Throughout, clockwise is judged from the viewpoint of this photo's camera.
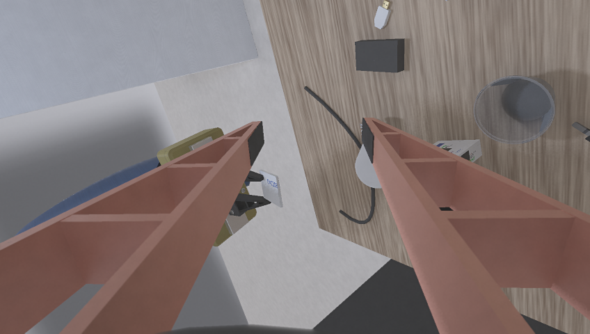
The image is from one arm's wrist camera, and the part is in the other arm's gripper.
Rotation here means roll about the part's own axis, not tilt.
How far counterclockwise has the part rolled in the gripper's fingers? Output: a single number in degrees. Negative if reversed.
-12
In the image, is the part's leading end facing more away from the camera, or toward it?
toward
